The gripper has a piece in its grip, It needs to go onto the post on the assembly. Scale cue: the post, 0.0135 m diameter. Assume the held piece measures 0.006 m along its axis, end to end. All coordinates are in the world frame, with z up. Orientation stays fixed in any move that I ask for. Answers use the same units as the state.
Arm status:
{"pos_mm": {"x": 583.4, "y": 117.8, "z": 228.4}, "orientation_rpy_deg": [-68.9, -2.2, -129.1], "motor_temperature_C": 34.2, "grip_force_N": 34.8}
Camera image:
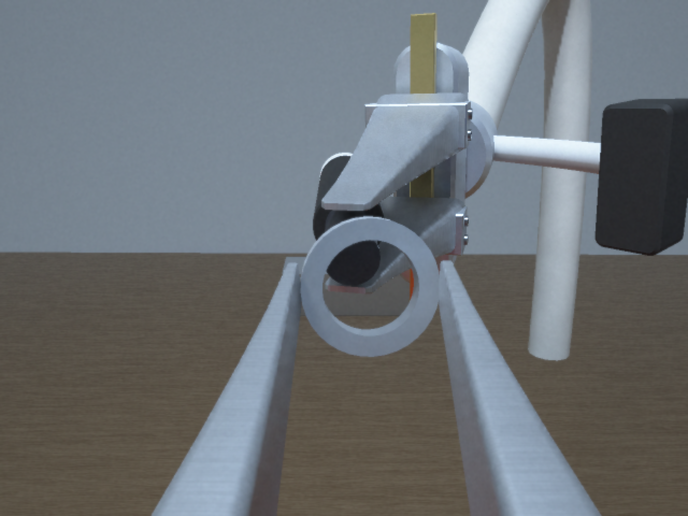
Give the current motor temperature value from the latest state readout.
34.2 C
